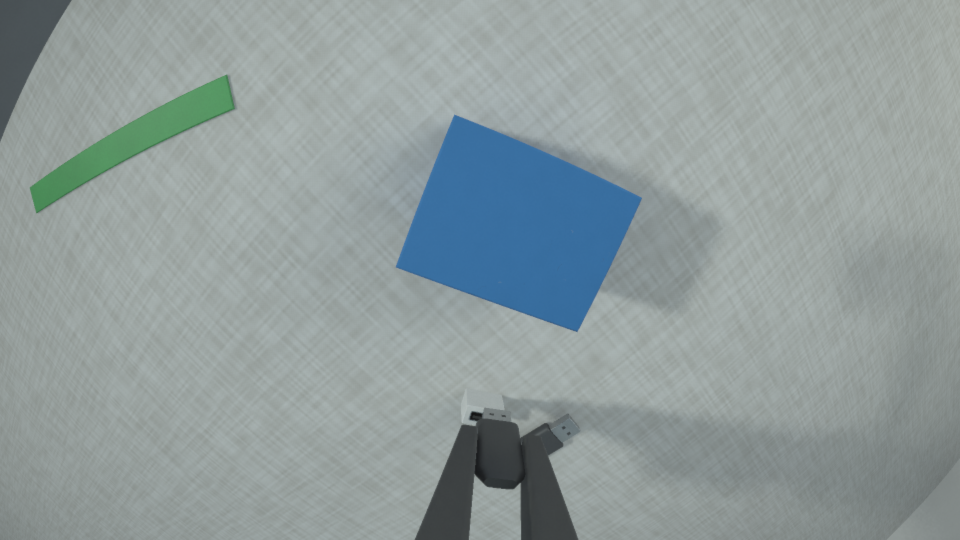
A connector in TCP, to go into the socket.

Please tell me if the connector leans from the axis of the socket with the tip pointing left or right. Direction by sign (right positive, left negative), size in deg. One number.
3
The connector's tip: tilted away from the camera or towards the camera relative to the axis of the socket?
Away
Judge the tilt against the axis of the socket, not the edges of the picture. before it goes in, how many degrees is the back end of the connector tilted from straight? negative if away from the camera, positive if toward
+8°
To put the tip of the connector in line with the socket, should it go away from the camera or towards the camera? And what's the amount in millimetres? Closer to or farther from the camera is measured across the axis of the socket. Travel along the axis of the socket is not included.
3.9 mm away
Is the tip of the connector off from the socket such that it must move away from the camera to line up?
Yes
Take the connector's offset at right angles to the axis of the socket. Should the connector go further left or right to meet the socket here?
left
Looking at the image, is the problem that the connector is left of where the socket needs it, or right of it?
It's right of it.
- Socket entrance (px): (483, 417)
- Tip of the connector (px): (496, 413)
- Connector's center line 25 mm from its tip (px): (498, 442)
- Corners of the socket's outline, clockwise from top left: (471, 411), (497, 416), (494, 424), (468, 419)
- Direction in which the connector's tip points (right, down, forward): [0.00, -0.18, 0.98]
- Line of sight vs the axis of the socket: 37°
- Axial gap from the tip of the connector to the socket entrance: 3.0 mm
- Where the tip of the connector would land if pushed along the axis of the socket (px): (495, 409)
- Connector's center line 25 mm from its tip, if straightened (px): (502, 449)
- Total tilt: 9°
